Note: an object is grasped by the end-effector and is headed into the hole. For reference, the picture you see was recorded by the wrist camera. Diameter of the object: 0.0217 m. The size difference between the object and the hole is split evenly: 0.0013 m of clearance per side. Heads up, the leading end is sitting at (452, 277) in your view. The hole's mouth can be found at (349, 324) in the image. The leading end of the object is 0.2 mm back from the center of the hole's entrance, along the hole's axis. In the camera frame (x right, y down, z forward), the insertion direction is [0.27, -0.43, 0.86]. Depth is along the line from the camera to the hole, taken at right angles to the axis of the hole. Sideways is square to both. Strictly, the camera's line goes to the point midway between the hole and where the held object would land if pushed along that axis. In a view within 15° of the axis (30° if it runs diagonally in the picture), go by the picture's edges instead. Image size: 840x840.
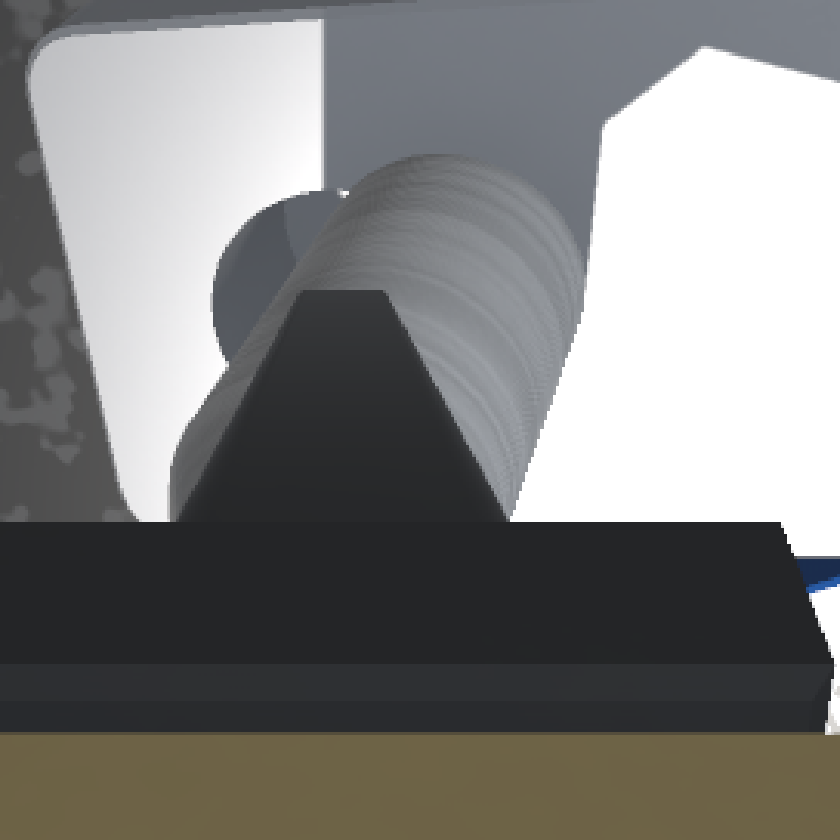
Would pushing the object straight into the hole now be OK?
Not yet. Shift the object 0.54 cm left and 0.88 cm to the far side. Then guide it straight in.
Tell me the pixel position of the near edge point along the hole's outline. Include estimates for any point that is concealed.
(411, 211)
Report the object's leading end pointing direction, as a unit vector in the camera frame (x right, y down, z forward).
[0.27, -0.44, 0.86]
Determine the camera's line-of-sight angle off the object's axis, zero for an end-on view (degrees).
29
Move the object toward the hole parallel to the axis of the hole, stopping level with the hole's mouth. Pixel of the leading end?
(453, 275)
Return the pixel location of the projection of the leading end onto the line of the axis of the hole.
(348, 326)
